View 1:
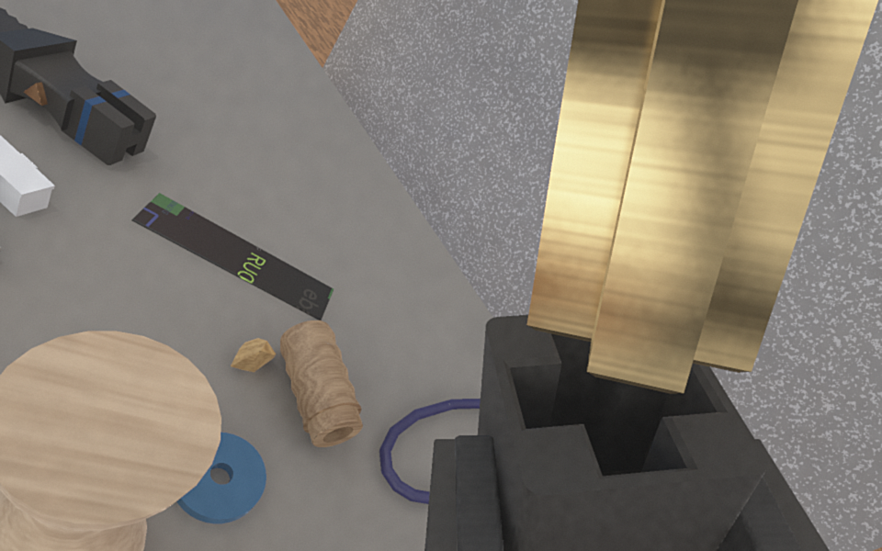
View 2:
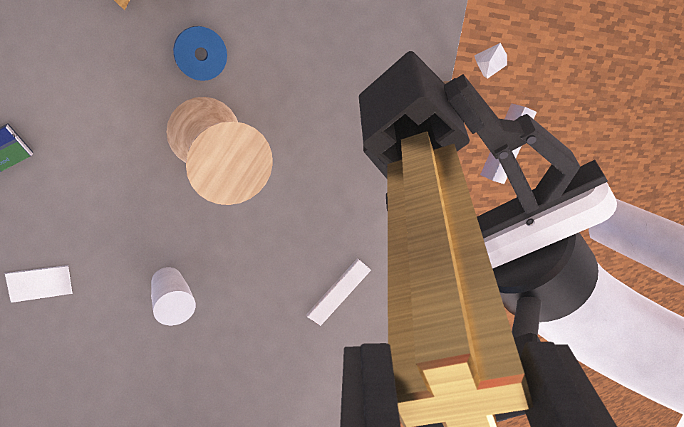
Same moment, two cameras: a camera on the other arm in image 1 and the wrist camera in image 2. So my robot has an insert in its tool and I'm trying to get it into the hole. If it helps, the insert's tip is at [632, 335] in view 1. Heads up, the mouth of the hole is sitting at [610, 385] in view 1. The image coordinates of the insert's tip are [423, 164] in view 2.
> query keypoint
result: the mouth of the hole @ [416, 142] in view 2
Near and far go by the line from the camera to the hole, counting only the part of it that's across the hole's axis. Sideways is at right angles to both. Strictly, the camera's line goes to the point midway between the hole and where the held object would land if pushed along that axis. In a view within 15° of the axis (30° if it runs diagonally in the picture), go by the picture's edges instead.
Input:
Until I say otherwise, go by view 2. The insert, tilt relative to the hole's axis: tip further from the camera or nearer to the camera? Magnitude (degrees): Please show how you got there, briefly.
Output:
Tip at [423, 164]
50 mm back along its center line: [433, 225]
If it were straight, that would be at [443, 250]
The difference has a component of 22.6 px nearer to the camera
At about 1.67 px/mm, that's 22.6 / 1.67 = 13.5 mm
Its rear end leans asin(13.5 / 50) = 16° that way, so its tip points further from the camera
Final answer: Further, 16 degrees
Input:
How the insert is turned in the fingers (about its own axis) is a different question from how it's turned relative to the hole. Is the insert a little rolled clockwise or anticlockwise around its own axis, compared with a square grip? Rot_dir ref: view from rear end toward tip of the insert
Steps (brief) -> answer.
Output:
Across its tip, its midline runs from [393, 173] to [454, 154]
Square in the fingers, that would run from [392, 162] to [455, 165]
So it's rolled about 22° anticlockwise
Final answer: Anticlockwise
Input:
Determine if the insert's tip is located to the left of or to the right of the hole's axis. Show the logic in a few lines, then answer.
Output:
Tip at [423, 164], hole at [416, 142]
Gap along the axis ≈ 13.8 mm
Pushed straight in, it lands at [419, 145]
Its miss has a component of 2.2 px to the right
Scale that way ≈ 2.14 px/mm
Offset = 2.2 / 2.14 = 1.0 mm
Final answer: Right
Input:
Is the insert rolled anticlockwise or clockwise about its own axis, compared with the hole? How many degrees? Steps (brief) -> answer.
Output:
Across its tip, its midline runs from [393, 173] to [454, 154]
Matched to the hole, that would run from [400, 182] to [448, 144]
So it's rolled about 24° clockwise
Final answer: Clockwise, 24 degrees
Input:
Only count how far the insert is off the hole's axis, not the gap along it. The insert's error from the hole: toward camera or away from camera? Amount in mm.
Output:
Away from camera, 1.8 mm.
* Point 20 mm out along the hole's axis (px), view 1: [636, 295]
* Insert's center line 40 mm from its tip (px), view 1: [699, 55]
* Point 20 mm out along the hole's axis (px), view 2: [422, 170]
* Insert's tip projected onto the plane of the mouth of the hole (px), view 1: [615, 394]
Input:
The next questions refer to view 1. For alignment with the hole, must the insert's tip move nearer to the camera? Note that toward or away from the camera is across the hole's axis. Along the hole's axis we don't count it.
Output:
No
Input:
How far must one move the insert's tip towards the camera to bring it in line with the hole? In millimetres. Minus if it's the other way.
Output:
-1.8
